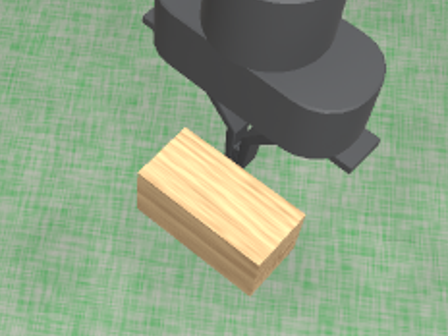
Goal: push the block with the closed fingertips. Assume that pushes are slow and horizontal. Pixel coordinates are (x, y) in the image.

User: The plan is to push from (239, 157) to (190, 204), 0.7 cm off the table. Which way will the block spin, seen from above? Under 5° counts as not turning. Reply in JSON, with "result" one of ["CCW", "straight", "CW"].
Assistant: {"result": "CCW"}
